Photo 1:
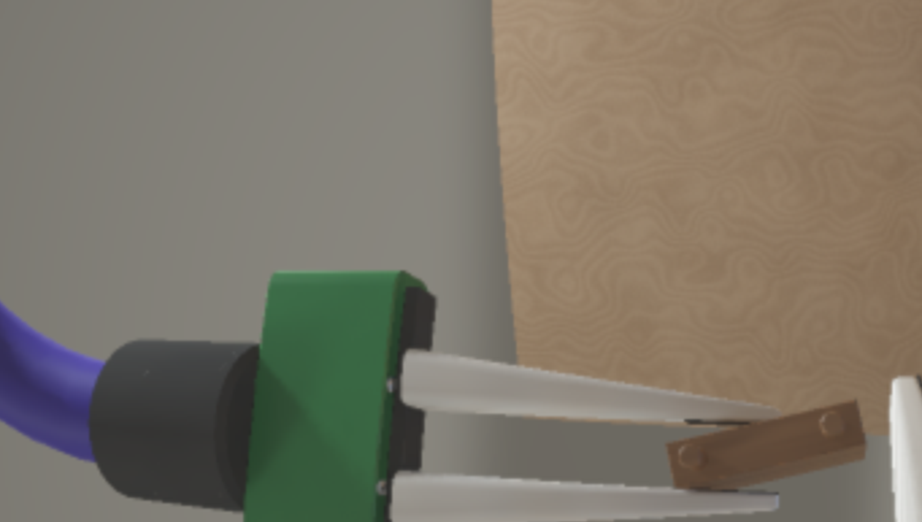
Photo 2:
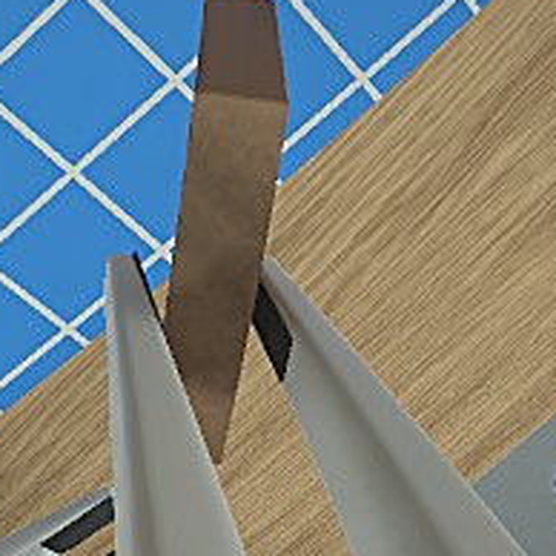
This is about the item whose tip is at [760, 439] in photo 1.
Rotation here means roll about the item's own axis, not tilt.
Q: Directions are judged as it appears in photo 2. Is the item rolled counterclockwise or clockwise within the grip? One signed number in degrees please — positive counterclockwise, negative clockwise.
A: -15
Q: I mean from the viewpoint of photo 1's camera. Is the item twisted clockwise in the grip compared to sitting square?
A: no
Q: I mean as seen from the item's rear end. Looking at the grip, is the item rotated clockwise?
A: yes
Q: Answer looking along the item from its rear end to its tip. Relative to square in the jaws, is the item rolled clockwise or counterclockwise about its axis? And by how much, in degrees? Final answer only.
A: 15° clockwise
